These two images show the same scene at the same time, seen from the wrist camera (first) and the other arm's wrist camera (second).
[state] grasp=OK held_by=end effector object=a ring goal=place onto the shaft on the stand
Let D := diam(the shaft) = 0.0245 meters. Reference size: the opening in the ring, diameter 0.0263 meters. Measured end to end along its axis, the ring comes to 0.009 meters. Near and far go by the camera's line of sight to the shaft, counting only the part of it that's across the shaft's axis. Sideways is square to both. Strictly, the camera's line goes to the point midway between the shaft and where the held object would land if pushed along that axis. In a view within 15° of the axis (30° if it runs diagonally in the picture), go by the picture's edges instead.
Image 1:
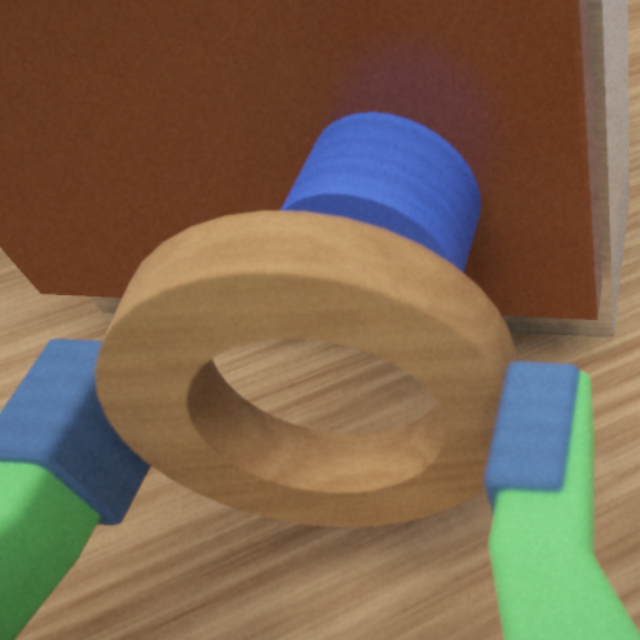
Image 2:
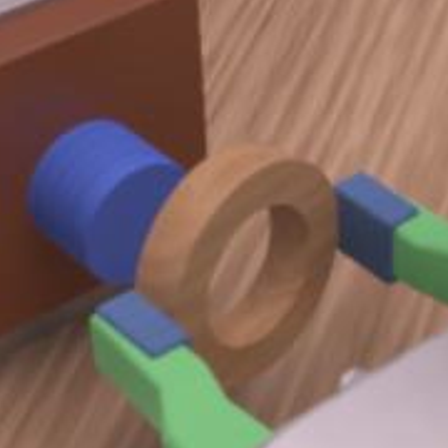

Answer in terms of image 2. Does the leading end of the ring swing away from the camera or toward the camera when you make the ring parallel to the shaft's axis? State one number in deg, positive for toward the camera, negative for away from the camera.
-4
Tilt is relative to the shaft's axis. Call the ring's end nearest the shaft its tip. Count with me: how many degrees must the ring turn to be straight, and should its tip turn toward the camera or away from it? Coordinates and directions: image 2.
4 degrees, away from the camera.
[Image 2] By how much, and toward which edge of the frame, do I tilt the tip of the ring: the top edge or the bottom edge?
9° toward the top edge
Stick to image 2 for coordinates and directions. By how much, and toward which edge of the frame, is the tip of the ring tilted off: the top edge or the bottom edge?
9° toward the bottom edge
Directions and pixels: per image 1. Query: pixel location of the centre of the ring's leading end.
(334, 363)
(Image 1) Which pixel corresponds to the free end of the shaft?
(366, 270)
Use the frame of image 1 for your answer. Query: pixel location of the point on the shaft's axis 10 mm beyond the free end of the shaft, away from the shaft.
(345, 324)
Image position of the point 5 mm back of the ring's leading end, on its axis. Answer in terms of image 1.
(328, 395)
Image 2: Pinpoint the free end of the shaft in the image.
(142, 224)
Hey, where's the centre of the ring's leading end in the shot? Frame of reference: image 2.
(219, 256)
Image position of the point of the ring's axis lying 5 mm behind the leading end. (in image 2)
(241, 267)
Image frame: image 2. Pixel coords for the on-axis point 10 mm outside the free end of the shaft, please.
(177, 251)
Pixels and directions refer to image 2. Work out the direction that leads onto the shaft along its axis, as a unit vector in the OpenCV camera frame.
[-0.70, -0.49, 0.51]
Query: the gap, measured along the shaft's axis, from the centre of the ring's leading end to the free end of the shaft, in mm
19.1 mm
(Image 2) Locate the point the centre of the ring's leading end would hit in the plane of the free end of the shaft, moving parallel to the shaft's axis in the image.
(152, 205)
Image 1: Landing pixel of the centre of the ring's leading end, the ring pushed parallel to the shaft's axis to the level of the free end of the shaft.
(377, 253)
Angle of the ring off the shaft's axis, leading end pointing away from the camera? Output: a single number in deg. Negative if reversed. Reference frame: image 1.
7
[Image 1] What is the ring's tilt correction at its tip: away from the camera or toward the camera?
The tip needs 7° toward the camera.
